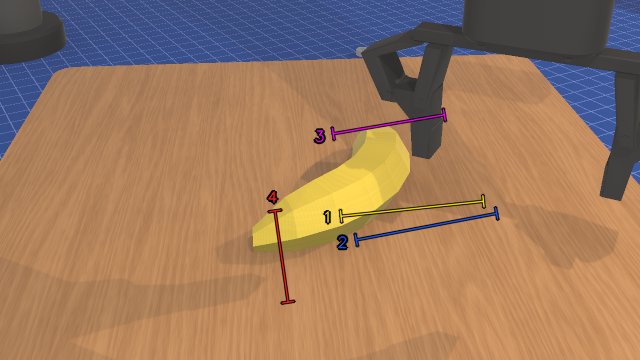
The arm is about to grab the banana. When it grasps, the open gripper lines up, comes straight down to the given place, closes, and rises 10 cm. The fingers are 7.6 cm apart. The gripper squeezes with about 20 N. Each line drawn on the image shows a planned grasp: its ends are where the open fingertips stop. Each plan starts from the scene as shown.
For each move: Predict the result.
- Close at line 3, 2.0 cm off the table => A finger catches its edge, and pushes it aside.
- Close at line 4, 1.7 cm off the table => A finger hits the banana on the way in.
